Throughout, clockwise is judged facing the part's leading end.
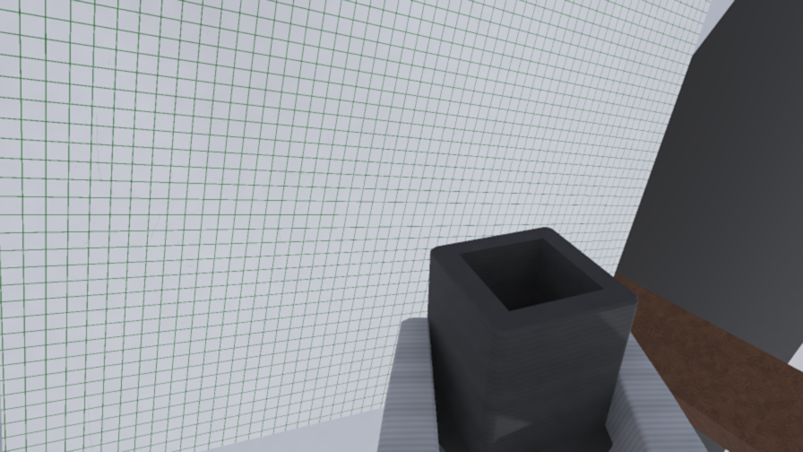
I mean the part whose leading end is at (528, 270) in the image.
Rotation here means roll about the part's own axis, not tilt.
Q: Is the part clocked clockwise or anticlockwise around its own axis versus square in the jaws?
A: anticlockwise
